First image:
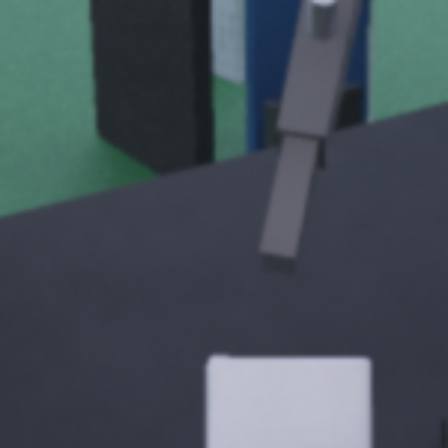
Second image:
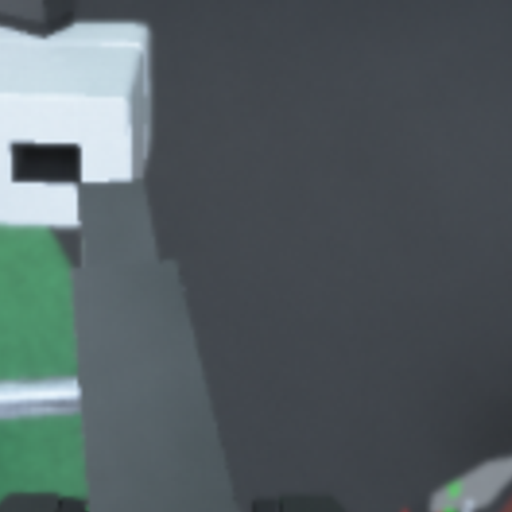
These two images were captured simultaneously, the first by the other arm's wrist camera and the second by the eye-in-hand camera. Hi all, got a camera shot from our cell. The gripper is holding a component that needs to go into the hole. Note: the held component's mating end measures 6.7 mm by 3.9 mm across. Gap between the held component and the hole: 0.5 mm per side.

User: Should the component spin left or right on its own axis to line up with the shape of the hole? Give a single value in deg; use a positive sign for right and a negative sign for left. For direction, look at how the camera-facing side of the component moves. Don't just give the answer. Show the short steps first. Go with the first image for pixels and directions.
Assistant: Across its tip, its midline runs from (261, 260) to (295, 266)
Matched to the hole, that would run from (261, 260) to (295, 266)
So it's rolled about 0°
Answer: 0

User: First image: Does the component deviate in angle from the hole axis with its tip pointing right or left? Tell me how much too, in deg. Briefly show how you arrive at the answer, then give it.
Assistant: Tip at (278, 263)
30 mm back along its center line: (326, 34)
If it were straight, that would be at (281, 11)
The difference has a component of 45.1 px right
At about 8.27 px/mm, that's 45.1 / 8.27 = 5.5 mm
Its rear end leans asin(5.5 / 30) = 11° that way, so its tip points left
Answer: 11° left

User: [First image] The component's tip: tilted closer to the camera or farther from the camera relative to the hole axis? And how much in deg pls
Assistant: 11° closer

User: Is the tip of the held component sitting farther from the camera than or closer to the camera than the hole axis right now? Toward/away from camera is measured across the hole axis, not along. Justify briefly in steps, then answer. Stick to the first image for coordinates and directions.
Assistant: The first image: tip at (278, 263), hole at (292, 362)
The second image: tip at (110, 196), hole at (46, 163)
Let g be the gap along the axis, d the offset away from the first image's camera, and s the offset to the right in the first image
s ≈ -1.7 mm
In the first image it looks 11.0 mm out along the axis: 1.0 g - 0.04 d = 11.0
In the second image it looks 7.1 mm across the axis (right is positive): 0.92 d + 0.39 s = 7.1
Solving: g = 11.3 mm, d = 8.4 mm
Answer: farther
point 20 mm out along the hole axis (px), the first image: (294, 174)
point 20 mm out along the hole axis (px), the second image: (14, 252)
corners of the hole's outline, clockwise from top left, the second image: (9, 141), (80, 143), (82, 184), (12, 182)
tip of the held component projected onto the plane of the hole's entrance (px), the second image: (122, 148)
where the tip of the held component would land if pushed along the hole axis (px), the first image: (277, 365)

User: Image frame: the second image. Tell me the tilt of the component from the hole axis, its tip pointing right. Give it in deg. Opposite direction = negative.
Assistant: -13

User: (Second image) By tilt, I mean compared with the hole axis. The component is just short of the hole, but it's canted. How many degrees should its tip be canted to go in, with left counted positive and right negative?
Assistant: -13°

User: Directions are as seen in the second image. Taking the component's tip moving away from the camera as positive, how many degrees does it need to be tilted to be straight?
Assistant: 6°

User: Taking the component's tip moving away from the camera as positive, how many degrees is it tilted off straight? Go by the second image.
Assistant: -6°
